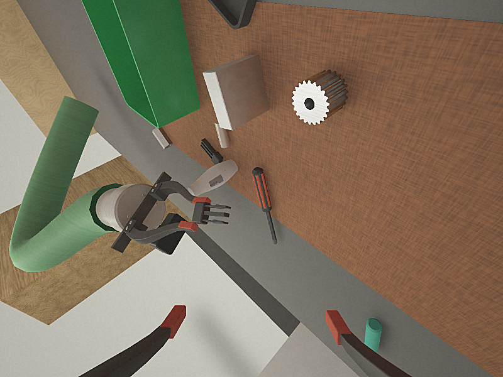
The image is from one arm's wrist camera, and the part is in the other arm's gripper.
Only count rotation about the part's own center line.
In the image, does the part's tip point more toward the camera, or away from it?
Toward

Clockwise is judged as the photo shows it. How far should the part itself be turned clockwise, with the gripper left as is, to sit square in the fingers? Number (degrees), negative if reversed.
22

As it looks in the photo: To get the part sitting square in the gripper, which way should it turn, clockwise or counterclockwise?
Clockwise
